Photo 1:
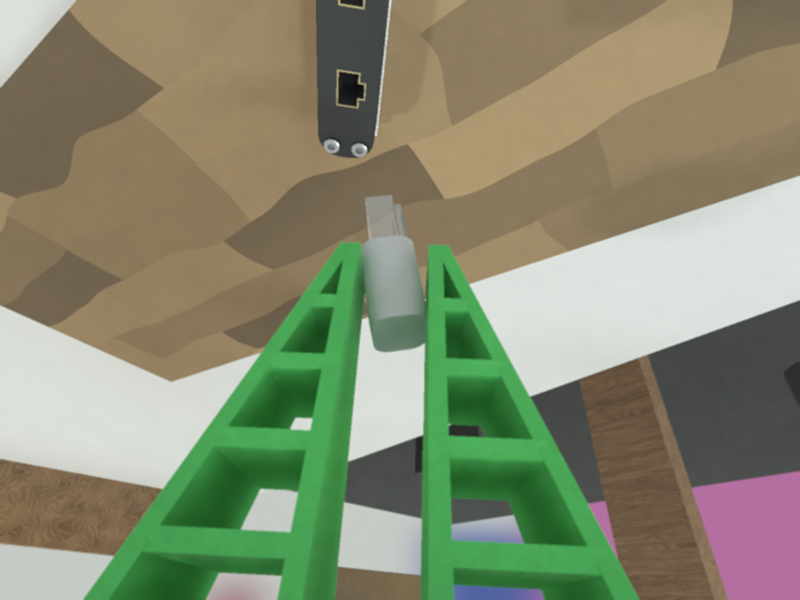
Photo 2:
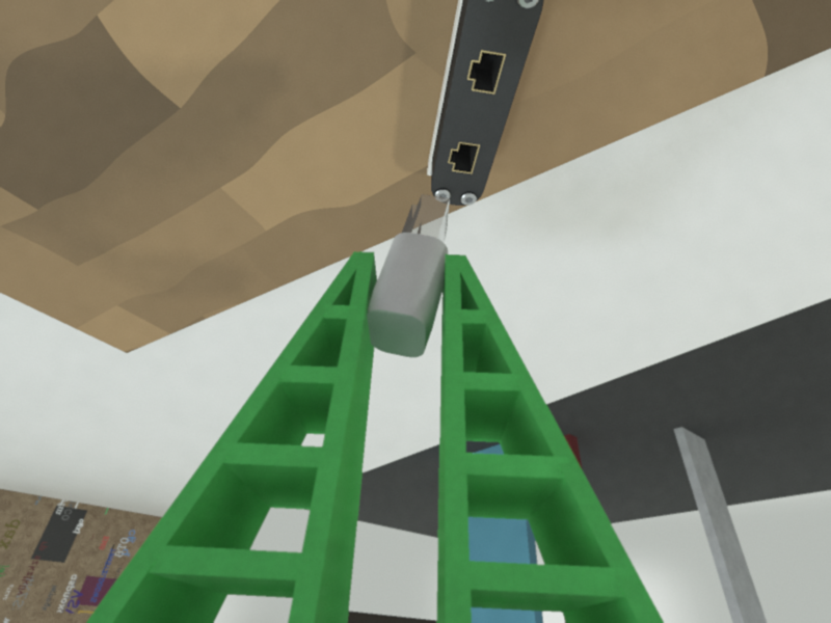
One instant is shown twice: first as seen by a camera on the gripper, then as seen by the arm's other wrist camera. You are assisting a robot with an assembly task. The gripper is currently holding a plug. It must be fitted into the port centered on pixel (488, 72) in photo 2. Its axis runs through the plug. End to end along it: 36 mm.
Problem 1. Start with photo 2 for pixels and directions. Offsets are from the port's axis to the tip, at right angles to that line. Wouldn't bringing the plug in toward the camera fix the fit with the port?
Yes
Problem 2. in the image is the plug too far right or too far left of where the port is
too far left
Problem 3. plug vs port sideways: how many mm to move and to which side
15.9 mm, right
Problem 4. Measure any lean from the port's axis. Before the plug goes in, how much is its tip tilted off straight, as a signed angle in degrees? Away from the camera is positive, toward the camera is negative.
+3°
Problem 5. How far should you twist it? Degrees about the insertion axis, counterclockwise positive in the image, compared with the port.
-8
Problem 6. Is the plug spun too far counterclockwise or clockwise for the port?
Counterclockwise
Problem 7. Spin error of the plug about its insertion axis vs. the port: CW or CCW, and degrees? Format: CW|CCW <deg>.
CCW 8
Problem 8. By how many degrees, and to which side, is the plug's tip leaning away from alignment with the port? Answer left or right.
11 degrees, right
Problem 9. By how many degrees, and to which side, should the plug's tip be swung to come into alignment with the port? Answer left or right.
11 degrees, left
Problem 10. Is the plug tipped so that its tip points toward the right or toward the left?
Its tip points toward the right.
